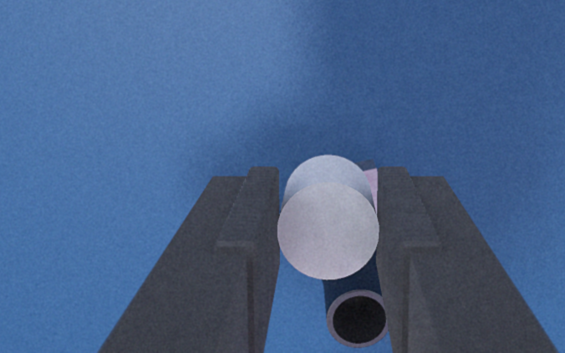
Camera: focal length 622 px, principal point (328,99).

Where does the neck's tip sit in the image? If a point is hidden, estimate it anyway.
(359,319)

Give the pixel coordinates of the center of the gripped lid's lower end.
(328,197)

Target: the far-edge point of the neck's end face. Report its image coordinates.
(363,348)

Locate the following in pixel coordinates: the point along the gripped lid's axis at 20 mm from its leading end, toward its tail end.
(328,230)

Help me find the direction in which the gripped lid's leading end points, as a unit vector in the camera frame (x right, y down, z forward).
[0.00, -0.16, 0.99]

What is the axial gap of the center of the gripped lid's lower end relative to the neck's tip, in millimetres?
1.1 mm

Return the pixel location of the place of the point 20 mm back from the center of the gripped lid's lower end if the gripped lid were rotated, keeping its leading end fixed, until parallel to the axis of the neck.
(333,239)

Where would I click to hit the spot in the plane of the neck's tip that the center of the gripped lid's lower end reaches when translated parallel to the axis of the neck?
(327,195)

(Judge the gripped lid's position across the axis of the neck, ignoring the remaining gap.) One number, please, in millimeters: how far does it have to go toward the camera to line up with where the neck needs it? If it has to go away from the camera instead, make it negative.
-32.0 mm

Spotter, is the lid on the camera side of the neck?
Yes

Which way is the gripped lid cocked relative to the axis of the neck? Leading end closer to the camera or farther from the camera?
Farther

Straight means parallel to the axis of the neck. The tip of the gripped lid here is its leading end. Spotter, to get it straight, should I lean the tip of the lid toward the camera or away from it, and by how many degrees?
Toward the camera, 5°

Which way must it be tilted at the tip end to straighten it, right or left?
left

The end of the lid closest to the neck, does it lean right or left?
It leans right.
